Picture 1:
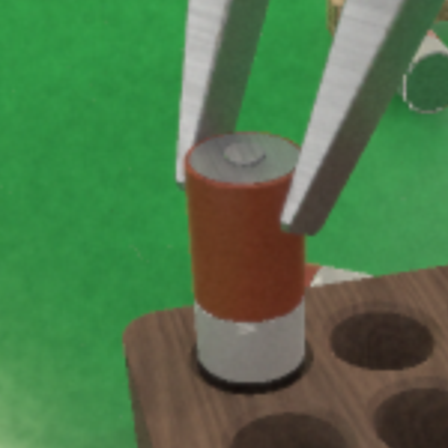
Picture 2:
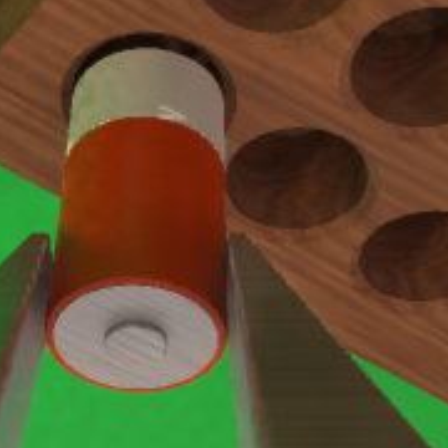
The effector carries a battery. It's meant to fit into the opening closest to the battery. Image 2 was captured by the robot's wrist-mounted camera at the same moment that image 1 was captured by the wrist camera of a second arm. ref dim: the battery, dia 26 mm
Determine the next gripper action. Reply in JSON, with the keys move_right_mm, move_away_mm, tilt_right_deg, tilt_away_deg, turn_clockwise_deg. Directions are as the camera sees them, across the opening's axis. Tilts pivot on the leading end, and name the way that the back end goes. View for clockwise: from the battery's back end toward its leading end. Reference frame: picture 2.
{"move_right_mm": 0.0, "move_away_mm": 0.1, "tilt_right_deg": 0, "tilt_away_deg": 0, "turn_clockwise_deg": 0}
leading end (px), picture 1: (251, 351)
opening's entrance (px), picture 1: (251, 356)
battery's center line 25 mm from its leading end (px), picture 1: (248, 261)
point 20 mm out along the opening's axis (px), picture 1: (248, 286)
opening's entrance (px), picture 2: (148, 101)
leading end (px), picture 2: (148, 106)
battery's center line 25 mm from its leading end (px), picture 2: (142, 211)
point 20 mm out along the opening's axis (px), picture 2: (144, 182)
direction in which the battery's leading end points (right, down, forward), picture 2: [0.02, -0.66, 0.75]
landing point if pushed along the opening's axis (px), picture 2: (148, 100)
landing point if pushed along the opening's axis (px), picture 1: (251, 356)
